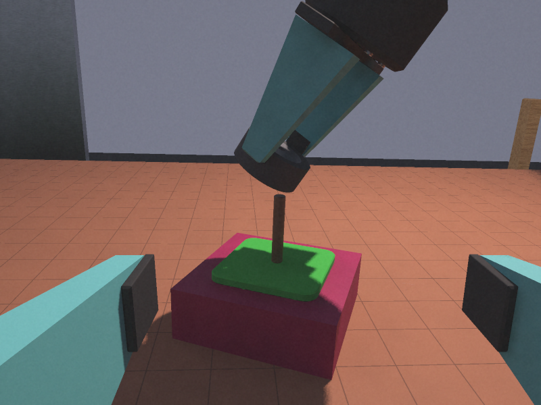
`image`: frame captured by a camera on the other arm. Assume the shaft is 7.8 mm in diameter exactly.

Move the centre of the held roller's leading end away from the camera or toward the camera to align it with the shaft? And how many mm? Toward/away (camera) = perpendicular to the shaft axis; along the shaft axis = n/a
Unclear from this view: somewhere between 11 mm toward and 1 mm toward. A closer look or another angle would help.

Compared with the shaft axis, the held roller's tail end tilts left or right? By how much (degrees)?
Right, 31°

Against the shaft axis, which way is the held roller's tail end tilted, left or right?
Right

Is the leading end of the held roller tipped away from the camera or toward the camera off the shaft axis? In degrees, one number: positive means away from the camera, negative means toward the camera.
7

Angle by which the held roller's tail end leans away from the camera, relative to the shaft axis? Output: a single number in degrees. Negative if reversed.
-7

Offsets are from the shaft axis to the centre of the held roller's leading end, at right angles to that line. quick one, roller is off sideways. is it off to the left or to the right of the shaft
to the left

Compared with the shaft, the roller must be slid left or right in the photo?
Right
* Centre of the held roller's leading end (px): (264,170)
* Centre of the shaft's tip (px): (279,195)
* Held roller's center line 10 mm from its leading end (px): (272,158)
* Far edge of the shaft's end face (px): (279,194)
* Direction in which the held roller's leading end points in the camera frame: [-0.54, 0.77, 0.35]
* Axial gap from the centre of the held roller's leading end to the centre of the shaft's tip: 15 mm
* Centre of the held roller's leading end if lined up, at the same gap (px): (280,173)
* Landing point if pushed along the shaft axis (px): (263,192)
